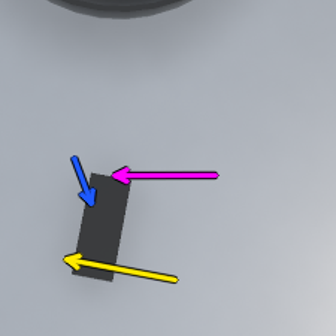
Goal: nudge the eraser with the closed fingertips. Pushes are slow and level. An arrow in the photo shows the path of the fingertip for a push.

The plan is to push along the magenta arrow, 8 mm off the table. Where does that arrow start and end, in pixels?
From (215, 175) to (115, 175)

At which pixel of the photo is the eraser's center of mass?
(101, 227)

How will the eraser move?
It slides, and turns counterclockwise by about 20° (seen from above).
